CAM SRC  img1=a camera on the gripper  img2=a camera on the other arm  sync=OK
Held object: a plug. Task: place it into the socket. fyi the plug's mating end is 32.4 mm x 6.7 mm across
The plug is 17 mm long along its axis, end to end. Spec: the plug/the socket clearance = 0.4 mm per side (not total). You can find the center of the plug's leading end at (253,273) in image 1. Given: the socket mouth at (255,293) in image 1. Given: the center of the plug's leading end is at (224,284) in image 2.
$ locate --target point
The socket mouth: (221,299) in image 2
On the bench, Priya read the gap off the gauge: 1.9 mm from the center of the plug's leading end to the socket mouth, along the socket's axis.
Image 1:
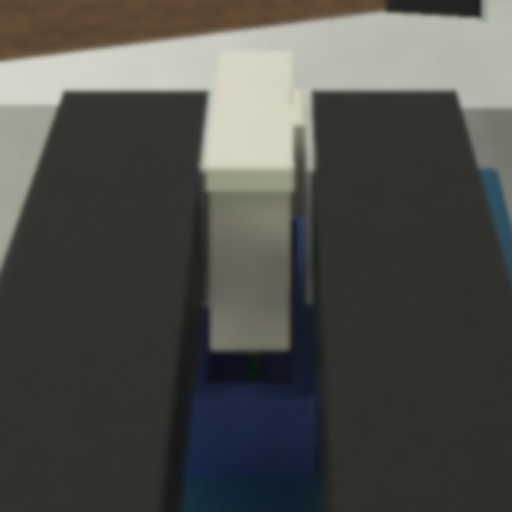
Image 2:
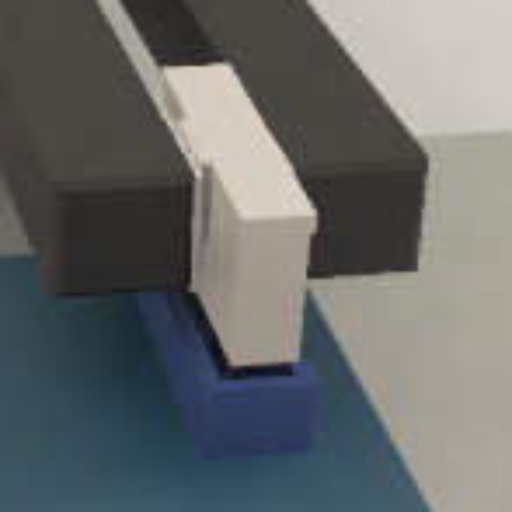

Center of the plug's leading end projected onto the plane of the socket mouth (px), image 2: (223,300)
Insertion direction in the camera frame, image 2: [-0.01, 0.86, 0.52]
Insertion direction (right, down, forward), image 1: [0.00, 0.97, 0.24]
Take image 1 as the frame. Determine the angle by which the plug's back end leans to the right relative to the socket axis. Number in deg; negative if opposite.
0
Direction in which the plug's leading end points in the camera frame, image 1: [0.00, 0.98, 0.19]
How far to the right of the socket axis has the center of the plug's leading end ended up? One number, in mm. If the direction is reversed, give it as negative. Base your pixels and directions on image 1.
-0.2
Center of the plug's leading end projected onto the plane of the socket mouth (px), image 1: (253,292)
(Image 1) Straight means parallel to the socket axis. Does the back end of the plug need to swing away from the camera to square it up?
No
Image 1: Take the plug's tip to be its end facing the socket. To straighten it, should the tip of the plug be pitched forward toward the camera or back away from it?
The tip should be pitched back away from the camera.
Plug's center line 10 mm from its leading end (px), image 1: (252,172)
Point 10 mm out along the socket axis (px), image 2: (226,211)
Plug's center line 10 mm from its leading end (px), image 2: (230,197)
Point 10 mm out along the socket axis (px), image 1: (255,193)
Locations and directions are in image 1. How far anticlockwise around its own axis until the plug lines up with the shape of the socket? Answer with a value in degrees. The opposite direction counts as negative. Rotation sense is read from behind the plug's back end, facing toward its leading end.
-1
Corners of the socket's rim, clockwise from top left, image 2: (154,232), (221,228), (295,375), (220,380)
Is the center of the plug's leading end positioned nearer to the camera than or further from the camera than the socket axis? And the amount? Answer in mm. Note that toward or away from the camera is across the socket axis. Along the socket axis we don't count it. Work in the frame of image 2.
0.2 mm nearer
